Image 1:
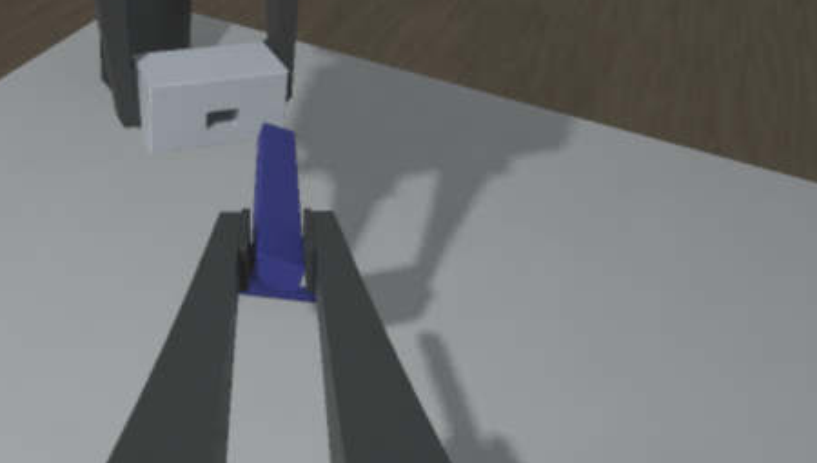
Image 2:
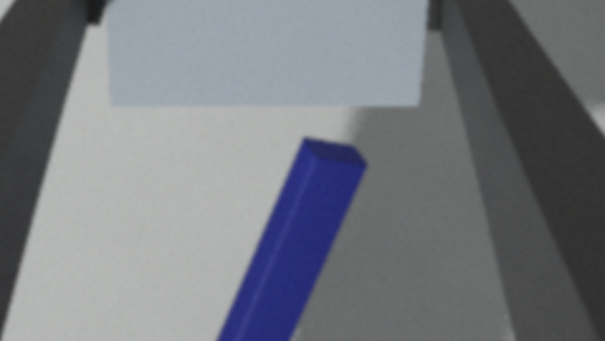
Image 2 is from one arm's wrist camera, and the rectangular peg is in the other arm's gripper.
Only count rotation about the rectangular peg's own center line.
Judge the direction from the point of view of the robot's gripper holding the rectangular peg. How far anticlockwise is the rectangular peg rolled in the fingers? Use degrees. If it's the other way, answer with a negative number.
-18.6
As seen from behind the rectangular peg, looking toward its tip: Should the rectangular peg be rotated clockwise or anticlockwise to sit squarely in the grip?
anticlockwise
